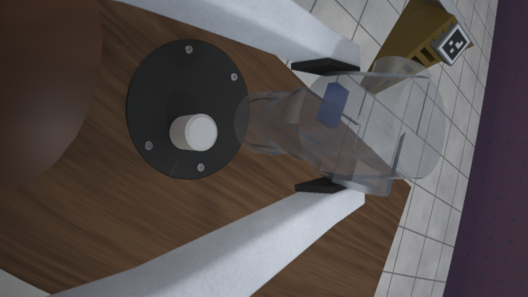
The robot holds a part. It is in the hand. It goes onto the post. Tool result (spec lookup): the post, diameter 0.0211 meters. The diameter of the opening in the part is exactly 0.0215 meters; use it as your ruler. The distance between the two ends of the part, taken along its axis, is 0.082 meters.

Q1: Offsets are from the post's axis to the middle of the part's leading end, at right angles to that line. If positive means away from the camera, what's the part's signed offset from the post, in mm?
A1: +2.5 mm
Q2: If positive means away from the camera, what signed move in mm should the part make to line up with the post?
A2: -2.5 mm
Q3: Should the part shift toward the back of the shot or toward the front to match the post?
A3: Toward the front
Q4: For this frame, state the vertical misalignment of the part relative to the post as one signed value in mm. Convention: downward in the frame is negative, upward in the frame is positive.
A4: +4.0 mm
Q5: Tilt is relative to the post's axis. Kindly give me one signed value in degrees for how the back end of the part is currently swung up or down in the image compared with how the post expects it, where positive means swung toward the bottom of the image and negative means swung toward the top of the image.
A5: +2°
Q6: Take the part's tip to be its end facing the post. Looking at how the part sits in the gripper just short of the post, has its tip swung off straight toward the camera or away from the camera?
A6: Its tip has swung 2° toward the camera.
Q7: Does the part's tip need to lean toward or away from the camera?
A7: It needs to lean away from the camera.
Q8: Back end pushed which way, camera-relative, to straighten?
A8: Toward the camera.
